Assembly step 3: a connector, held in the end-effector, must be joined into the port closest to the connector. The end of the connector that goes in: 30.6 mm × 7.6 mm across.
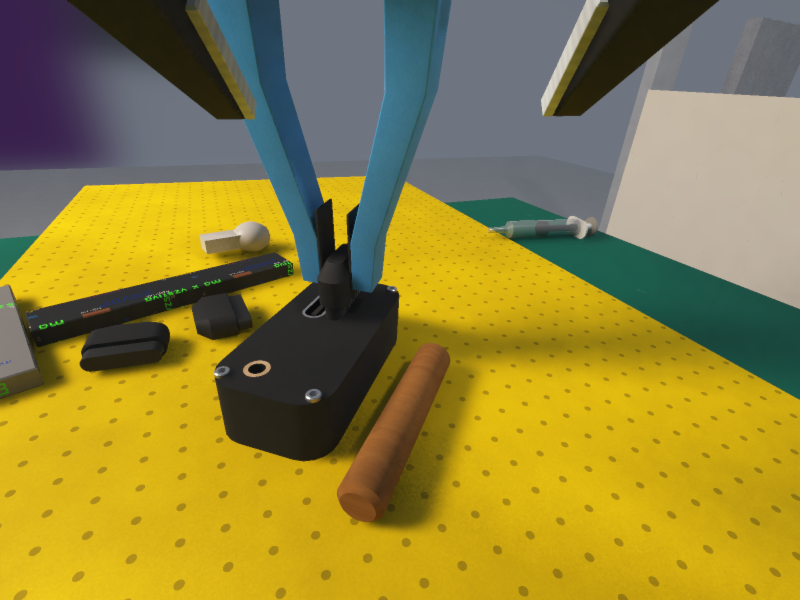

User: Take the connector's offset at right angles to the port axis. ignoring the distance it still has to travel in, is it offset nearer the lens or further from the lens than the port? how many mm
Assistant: nearer the lens, 4.7 mm
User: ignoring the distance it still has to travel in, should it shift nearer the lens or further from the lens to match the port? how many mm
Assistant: further from the lens, 4.7 mm
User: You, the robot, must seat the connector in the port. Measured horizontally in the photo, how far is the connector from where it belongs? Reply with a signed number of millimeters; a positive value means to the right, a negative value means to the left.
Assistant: +8.8 mm
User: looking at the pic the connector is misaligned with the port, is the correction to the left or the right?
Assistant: to the left
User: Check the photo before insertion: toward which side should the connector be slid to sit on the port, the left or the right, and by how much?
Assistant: The left, 8.8 mm
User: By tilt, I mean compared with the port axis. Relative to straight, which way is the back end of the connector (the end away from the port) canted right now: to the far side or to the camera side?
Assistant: Camera side
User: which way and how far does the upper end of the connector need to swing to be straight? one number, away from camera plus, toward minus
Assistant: +5°
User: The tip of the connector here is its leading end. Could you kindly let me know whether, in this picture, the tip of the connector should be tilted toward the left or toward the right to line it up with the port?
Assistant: The tip should be tilted toward the left.
